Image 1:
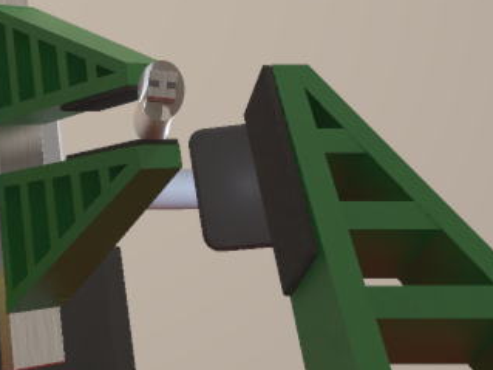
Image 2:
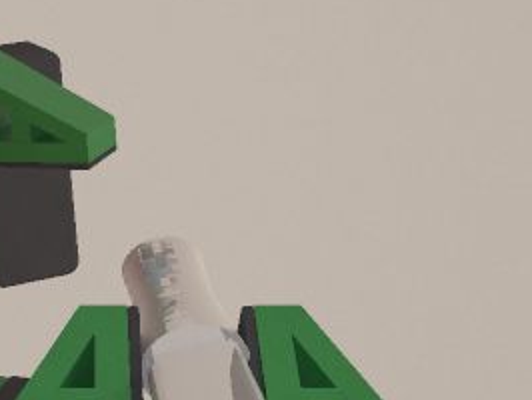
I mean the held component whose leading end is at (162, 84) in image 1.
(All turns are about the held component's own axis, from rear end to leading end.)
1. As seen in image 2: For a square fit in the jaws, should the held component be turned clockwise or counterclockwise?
clockwise

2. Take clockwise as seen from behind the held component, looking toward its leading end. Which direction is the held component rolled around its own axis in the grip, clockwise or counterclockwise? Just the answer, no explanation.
counterclockwise

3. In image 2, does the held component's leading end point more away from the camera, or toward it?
away
